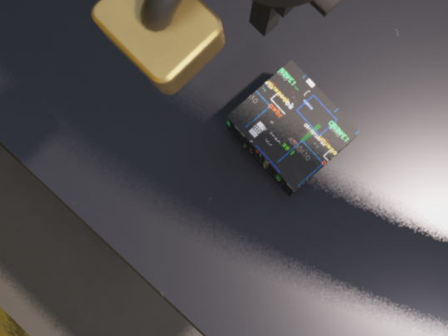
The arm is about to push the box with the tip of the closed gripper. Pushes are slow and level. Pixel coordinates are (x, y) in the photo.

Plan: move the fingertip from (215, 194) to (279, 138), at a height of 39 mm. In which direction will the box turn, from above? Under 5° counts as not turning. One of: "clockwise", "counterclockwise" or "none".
none
